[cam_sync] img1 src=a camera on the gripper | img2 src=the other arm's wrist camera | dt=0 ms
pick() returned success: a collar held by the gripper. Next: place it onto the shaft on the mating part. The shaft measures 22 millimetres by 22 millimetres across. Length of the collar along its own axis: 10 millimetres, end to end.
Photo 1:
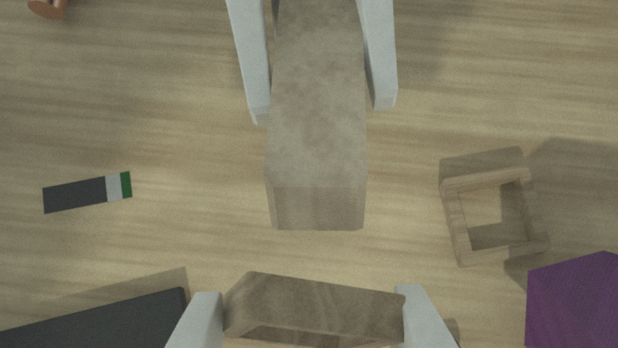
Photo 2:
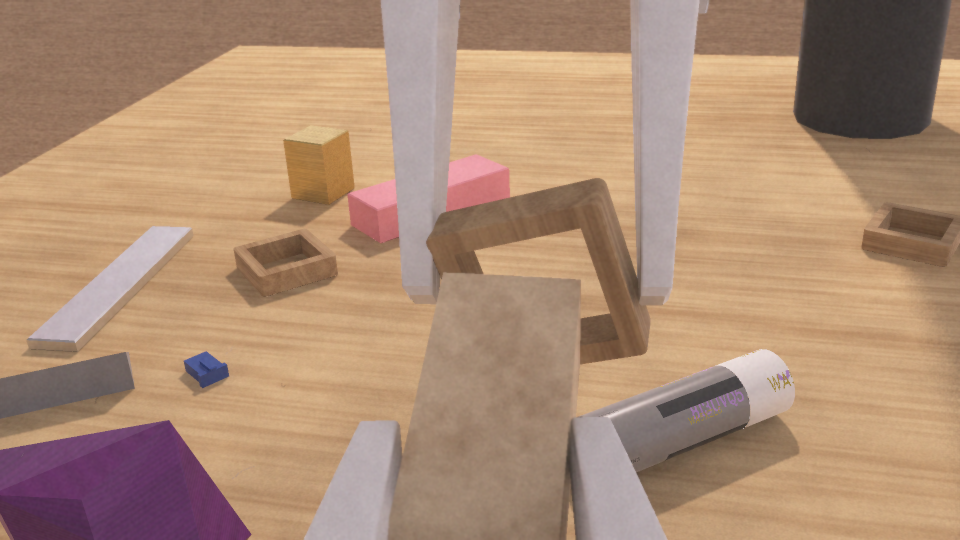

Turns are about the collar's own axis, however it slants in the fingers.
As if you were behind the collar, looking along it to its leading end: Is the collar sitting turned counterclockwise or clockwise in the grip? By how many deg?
17° clockwise
